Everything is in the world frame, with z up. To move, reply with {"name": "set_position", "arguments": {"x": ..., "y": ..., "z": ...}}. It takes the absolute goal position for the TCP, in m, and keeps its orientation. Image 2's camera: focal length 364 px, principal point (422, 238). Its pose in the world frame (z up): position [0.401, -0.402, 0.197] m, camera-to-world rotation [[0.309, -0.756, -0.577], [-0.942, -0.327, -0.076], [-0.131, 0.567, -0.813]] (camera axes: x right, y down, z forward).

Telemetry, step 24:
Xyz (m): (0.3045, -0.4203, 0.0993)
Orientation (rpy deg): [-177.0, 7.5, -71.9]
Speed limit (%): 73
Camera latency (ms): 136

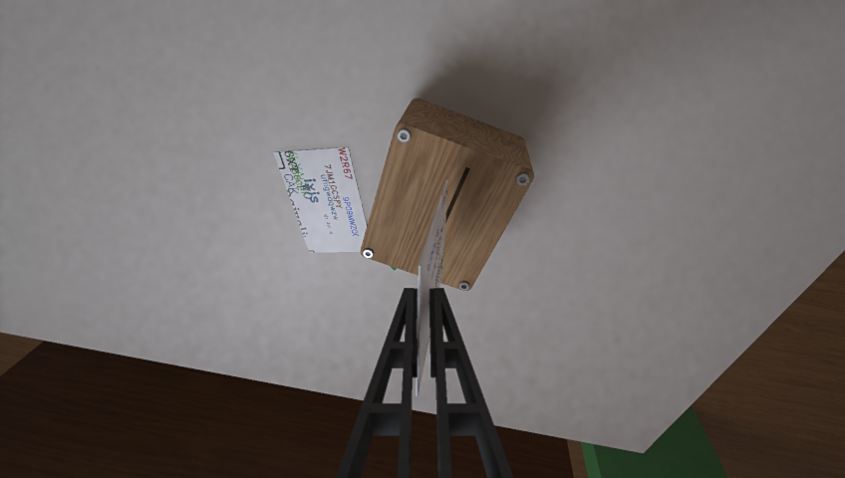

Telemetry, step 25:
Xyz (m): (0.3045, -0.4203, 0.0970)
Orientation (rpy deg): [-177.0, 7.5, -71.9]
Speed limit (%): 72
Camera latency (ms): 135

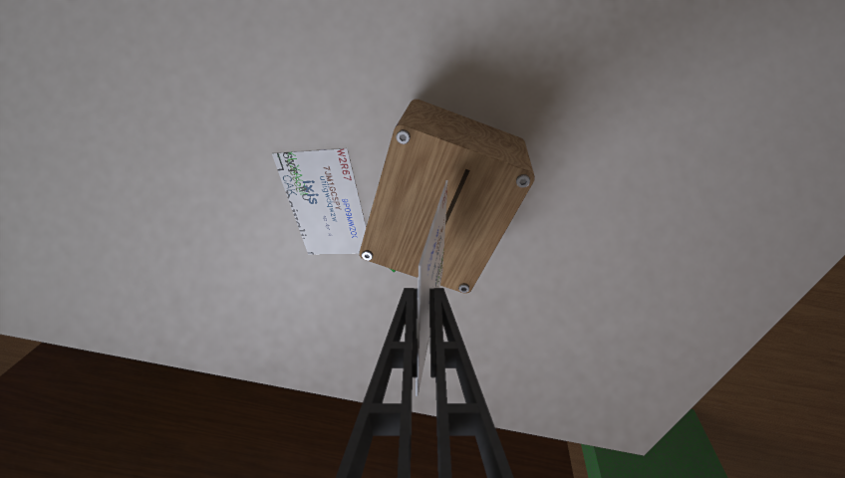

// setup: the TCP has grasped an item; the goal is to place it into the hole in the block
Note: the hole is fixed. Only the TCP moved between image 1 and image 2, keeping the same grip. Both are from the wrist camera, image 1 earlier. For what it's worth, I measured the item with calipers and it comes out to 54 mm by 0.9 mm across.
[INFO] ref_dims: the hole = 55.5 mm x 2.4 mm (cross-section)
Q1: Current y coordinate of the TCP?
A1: -0.4203 m
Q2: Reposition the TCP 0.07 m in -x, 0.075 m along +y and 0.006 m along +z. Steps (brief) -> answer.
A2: Now at (0.3045, -0.4203, 0.0970)
Move by (-0.0700, 0.0750, 0.0060)
x: 0.3045 - 0.0700 = 0.2345
y: -0.4203 + 0.0750 = -0.3453
z: 0.0970 + 0.0060 = 0.1030
Answer: {"name": "set_position", "arguments": {"x": 0.2345, "y": -0.3453, "z": 0.1030}}
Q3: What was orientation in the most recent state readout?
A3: [-177.0, 7.5, -71.9]
